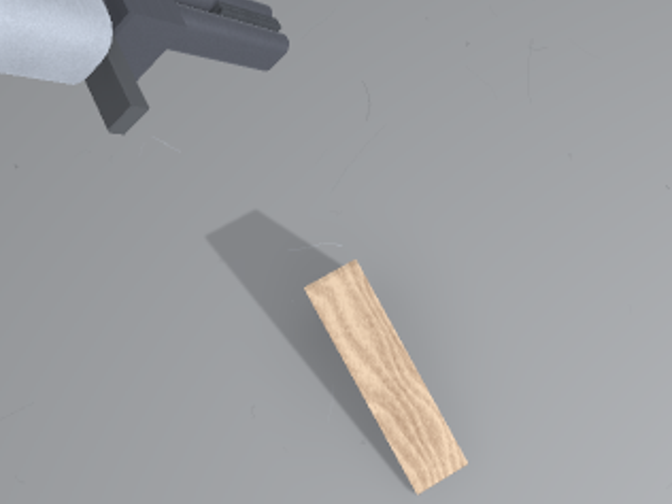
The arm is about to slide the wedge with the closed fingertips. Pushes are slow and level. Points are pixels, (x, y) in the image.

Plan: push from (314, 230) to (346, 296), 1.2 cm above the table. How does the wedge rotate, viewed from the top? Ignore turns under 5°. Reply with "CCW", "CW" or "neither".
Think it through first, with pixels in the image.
In the image, it goes mostly down.
The center of mass is at (373, 352).
The push's line passes through the center of mass.
Pushing down, through the center of mass, slides it with almost no turn.
Answer: neither
